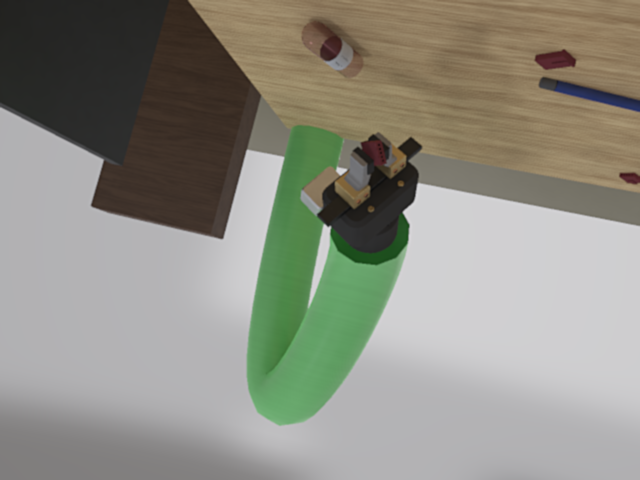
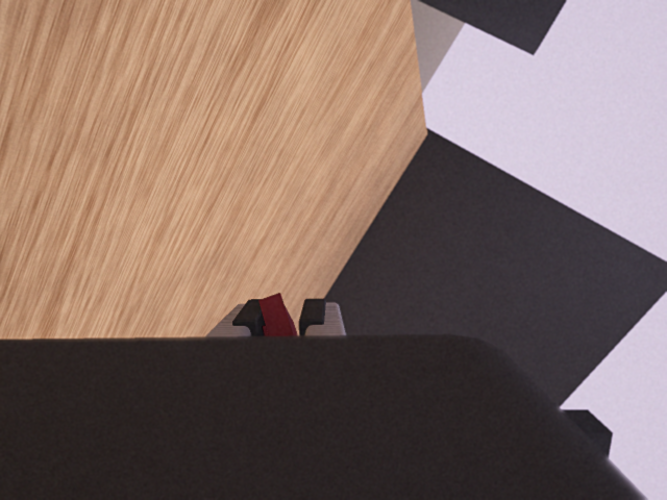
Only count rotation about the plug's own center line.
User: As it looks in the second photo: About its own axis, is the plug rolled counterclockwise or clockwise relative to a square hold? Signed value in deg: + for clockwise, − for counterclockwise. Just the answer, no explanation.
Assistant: -20
